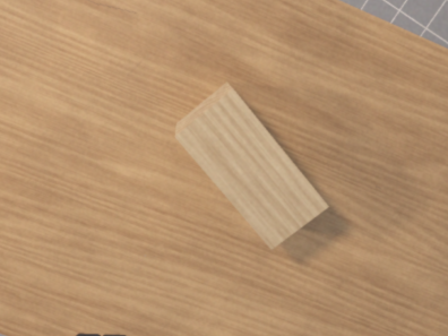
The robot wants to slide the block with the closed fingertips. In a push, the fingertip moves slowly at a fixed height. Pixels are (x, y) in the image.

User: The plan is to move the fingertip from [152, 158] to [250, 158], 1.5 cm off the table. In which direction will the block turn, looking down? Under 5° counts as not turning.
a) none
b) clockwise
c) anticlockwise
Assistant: b
